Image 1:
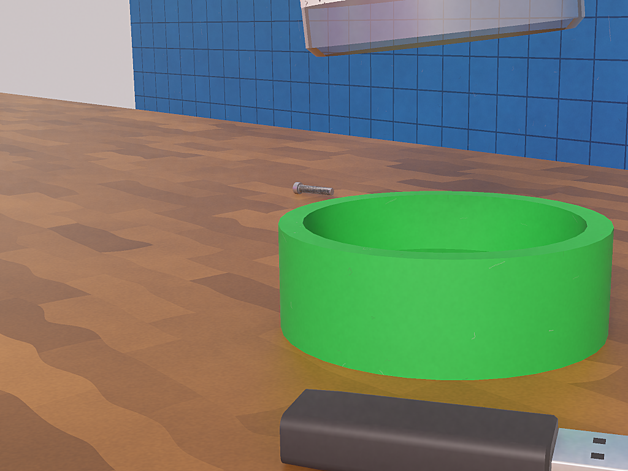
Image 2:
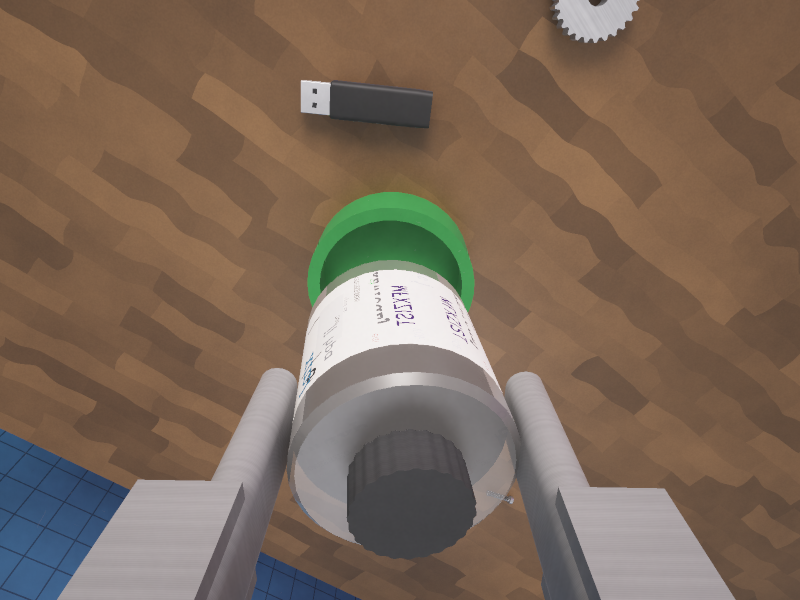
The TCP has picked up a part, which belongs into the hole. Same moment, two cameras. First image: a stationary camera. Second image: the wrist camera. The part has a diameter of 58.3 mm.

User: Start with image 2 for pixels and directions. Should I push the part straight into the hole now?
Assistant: No. Swing the part's back end 6° left, pivoting on its leading end. Move the part 1.7 mm to the far side. Then guide it straight in.
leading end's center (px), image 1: [443, 42]
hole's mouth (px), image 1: [442, 219]
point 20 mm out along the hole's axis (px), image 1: [443, 129]
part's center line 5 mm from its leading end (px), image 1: [441, 18]
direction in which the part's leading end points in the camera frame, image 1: [0.11, 0.97, 0.20]
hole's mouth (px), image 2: [390, 288]
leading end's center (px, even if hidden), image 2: [388, 331]
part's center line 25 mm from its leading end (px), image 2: [393, 371]
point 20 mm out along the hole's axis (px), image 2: [389, 310]
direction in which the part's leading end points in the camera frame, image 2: [-0.08, -0.45, 0.89]
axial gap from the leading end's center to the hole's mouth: 38.8 mm
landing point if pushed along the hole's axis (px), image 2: [391, 285]
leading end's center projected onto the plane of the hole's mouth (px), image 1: [441, 221]
